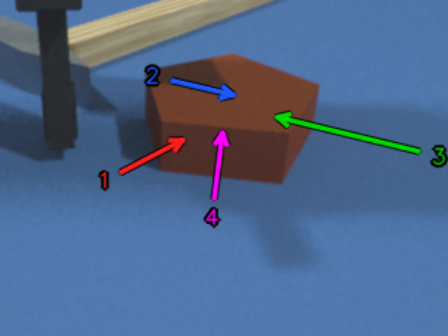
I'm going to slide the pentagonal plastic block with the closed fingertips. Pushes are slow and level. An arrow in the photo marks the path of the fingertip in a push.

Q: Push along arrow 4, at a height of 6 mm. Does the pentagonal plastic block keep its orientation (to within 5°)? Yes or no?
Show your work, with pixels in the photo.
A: The push goes from [214, 198] to [222, 132].
In the photo, it goes mostly up.
The center of mass is at [227, 113]. Projected to the push's height, it's at [226, 124].
The push's line passes through the center of mass.
Pushing up, through the center of mass, slides it with almost no turn.
Answer: Yes
